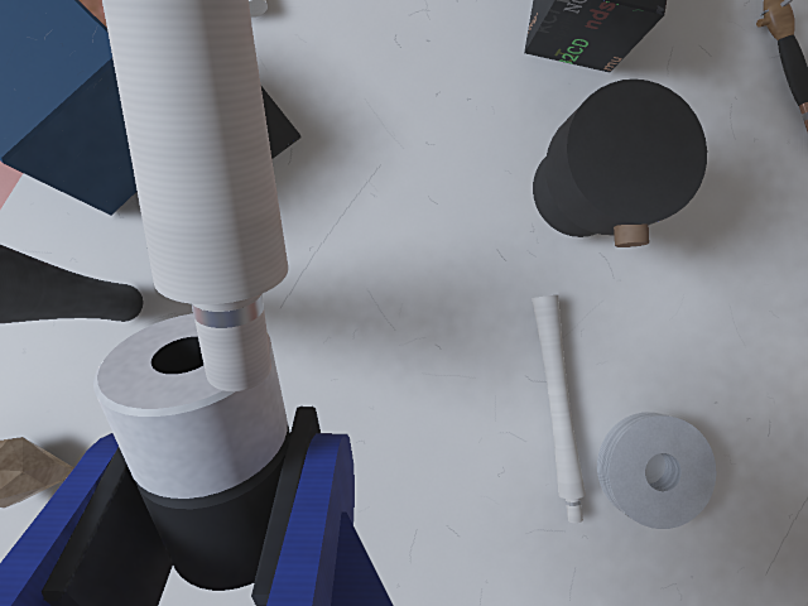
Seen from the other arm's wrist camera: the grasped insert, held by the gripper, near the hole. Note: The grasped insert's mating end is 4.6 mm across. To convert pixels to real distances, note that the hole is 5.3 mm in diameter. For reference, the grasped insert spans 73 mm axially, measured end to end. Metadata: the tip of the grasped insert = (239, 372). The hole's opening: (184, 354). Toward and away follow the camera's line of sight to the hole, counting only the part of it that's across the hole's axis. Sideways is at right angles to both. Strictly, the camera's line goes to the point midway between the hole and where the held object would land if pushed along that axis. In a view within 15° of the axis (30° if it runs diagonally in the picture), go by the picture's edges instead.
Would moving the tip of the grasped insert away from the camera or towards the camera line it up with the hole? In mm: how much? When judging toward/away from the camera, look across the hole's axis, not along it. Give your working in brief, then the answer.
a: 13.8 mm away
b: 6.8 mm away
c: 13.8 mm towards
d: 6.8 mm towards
Tip at (239, 372), hole at (184, 354)
Gap along the axis ≈ 1.5 mm
Pushed straight in, it lands at (243, 387)
Its miss has a component of 48.6 px towards the camera
Scale that way ≈ 7.17 px/mm
Offset = 48.6 / 7.17 = 6.8 mm
=> b
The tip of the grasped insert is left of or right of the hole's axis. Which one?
Right
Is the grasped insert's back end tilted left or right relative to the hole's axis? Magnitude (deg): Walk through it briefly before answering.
Tip at (239, 372)
20 mm back along its center line: (191, 83)
If it were straight, that would be at (165, 85)
The difference has a component of 25.7 px right
At about 19.2 px/mm, that's 25.7 / 19.2 = 1.3 mm
Its back end leans asin(1.3 / 20) = 4° that way, so its tip points left
=> Right, 4°
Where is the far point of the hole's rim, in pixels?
(181, 338)
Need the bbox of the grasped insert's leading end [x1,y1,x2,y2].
[207, 354, 271, 392]
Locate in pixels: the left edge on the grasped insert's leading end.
(207, 380)
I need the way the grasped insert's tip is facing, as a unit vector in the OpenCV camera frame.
[-0.03, 0.85, 0.52]
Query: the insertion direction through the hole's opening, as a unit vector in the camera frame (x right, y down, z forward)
[0.04, 0.84, 0.53]
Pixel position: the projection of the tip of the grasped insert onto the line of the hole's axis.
(180, 339)
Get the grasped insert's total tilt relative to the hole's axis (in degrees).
4°
